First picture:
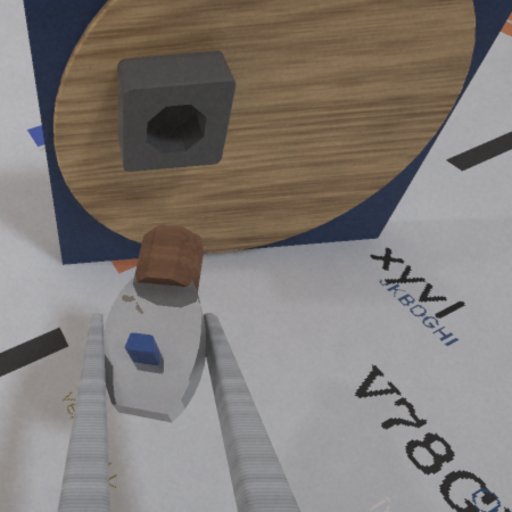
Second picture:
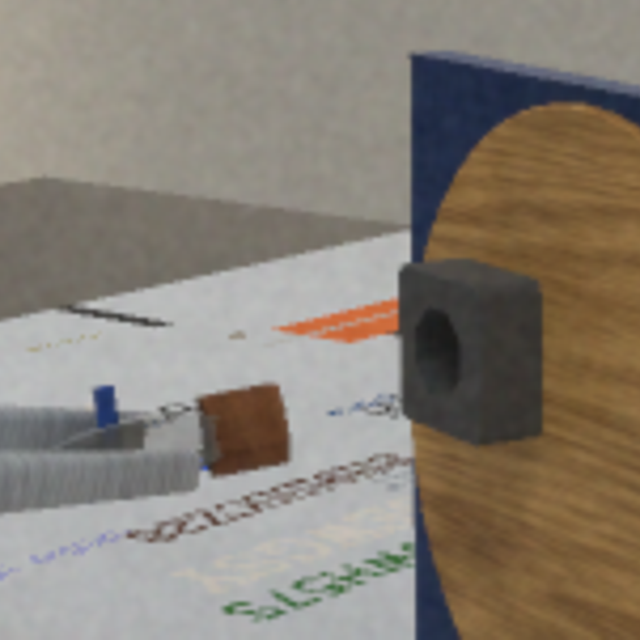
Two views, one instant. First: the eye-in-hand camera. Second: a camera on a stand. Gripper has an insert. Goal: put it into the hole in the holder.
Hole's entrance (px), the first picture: [176, 129]
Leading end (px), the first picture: [174, 241]
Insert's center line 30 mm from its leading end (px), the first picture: [150, 371]
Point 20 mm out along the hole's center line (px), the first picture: [192, 186]
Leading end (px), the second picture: [282, 422]
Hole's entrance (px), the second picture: [437, 353]
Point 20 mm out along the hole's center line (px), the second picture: [335, 366]
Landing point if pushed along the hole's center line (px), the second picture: [423, 403]
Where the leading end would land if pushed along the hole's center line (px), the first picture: [155, 159]
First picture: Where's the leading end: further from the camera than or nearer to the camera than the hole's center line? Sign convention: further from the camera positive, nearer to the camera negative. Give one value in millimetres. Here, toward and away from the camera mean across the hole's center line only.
+7.6
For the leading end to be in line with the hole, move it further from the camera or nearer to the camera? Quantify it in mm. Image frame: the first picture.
Nearer, 7.6 mm
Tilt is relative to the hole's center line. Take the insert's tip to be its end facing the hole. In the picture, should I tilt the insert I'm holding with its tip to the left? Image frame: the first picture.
Yes
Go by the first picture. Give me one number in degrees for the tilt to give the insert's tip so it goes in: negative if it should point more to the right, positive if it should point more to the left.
+20°
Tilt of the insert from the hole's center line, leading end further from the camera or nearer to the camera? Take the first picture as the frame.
Nearer
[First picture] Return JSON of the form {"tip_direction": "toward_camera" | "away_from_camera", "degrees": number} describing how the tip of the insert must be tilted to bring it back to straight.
{"tip_direction": "away_from_camera", "degrees": 3}
